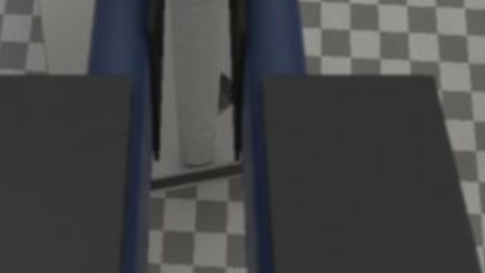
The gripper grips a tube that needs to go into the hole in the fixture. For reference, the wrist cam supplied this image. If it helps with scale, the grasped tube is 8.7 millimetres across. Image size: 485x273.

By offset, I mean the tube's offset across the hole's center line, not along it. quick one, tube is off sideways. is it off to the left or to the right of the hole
to the left

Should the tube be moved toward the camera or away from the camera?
away from the camera
